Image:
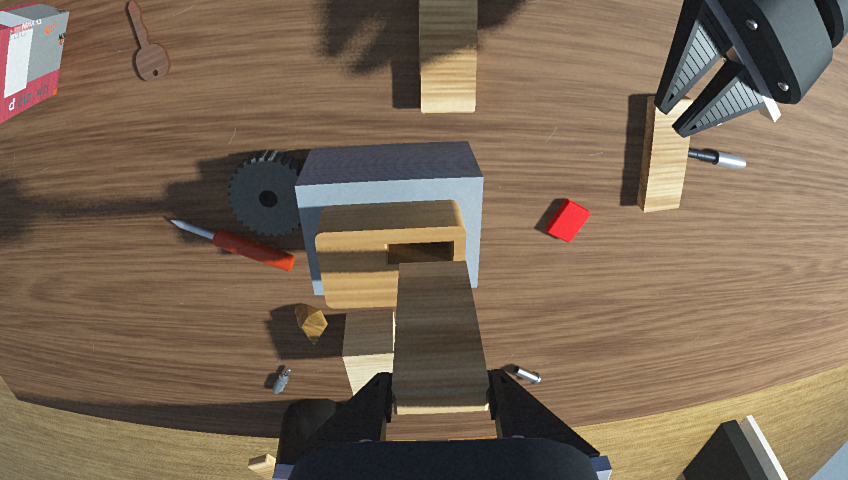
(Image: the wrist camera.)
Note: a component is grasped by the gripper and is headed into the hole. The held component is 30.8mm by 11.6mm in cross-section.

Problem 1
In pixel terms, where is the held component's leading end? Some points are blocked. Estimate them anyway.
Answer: (432, 271)

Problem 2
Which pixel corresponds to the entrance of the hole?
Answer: (419, 254)

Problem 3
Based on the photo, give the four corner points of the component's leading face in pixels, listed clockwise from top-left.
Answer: (402, 264), (463, 261), (463, 278), (403, 281)

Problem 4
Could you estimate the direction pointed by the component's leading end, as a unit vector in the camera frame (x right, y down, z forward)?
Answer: [-0.02, -0.45, 0.89]

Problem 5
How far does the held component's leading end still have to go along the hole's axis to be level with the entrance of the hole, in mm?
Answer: 10 mm

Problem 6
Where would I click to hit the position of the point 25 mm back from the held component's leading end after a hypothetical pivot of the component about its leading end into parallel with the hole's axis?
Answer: (437, 306)

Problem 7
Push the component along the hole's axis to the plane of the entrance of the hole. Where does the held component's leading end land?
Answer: (431, 259)

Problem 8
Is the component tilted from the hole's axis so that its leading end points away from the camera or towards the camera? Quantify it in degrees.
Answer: 6 deg away

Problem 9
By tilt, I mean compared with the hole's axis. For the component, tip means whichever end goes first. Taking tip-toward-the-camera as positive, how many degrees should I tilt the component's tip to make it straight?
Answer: 6 degrees

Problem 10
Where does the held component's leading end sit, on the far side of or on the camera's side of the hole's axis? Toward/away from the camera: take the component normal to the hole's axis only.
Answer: far side

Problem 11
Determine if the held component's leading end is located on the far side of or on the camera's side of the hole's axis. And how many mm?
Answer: 4 mm to the far side

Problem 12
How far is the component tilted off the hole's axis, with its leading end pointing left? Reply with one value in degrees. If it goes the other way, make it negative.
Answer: -2

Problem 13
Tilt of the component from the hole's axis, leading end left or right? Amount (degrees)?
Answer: 2 deg right
